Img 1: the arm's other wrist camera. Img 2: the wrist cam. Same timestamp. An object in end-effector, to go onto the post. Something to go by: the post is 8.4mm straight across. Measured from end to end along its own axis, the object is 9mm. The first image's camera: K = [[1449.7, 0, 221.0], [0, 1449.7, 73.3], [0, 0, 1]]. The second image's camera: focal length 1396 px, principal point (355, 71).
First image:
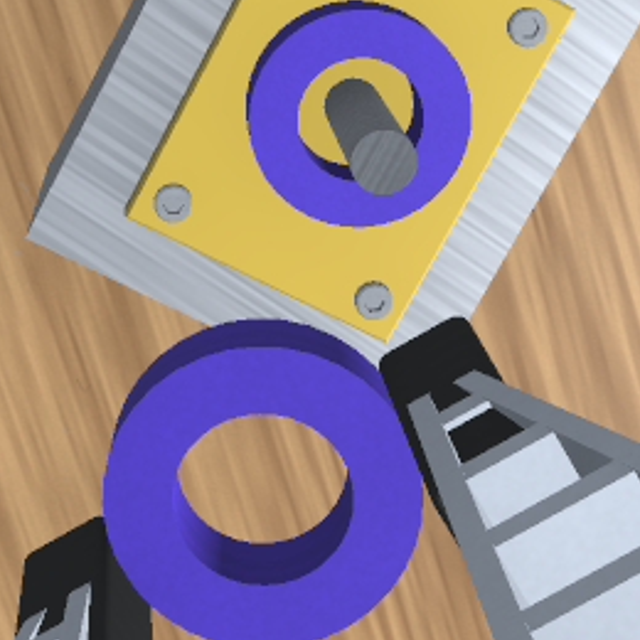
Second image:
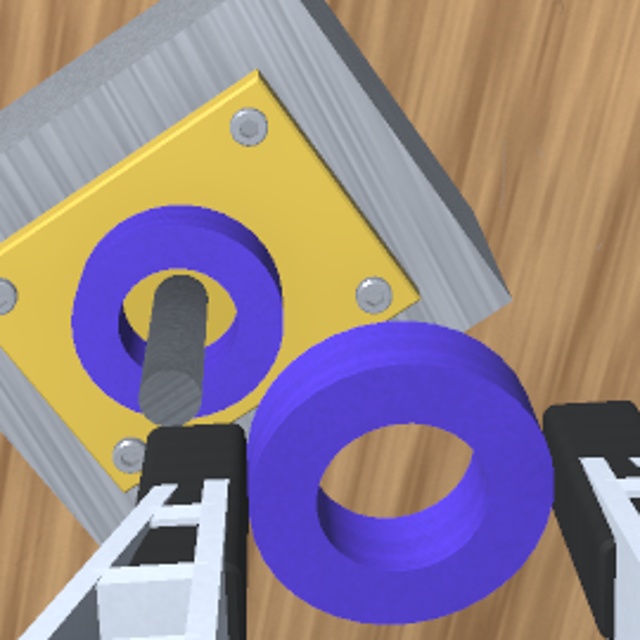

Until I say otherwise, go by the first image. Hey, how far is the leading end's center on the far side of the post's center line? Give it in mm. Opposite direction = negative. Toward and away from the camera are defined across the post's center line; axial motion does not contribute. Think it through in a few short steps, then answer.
The first image: leading end at (262, 462), post at (384, 162)
The second image: leading end at (392, 448), post at (170, 399)
Let g be the gap along the axis, d the offset away from the first image's camera, and s the offset to the right in the first image
s ≈ -23.3 mm
In the first image it looks 21.3 mm out along the axis: 0.3 g + 0.93 d + 0.21 s = 21.3
In the second image it looks 3.3 mm out along the axis: 0.47 g - 0.88 d - 0.06 s = 3.3
Solving: g = 35.4 mm, d = 16.7 mm
So: 16.7
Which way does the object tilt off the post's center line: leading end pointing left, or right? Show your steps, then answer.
Leading end at (262, 462)
10 mm back along its center line: (262, 505)
If it were straight, that would be at (268, 510)
The difference has a component of 4.0 px left
At about 10.19 px/mm, that's 4.0 / 10.19 = 0.4 mm
Its back end leans asin(0.4 / 10) = 2° that way, so its leading end points right
So: Right
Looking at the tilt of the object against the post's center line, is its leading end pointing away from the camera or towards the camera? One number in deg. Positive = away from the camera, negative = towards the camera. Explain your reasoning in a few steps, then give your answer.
If it were straight, the object would be seen about 27° from end-on
It's seen about 24° from end-on
Its back end leans 27 - 24 = 3° towards the camera, so its leading end points away from the camera
So: 3
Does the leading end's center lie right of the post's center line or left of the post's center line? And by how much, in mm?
23.3 mm left
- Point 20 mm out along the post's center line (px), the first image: (409, 208)
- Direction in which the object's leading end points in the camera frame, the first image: [0.02, -0.15, 0.99]
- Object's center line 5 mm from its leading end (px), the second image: (398, 476)
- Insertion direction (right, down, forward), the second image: [-0.08, -0.26, 0.96]
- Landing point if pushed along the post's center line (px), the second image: (365, 311)
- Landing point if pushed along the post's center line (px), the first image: (245, 336)
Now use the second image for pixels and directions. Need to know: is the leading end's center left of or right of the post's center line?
Right
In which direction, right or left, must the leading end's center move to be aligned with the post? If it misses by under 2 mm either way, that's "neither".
Left
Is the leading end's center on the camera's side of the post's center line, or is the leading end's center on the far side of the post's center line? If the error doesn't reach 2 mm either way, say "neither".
Camera's side
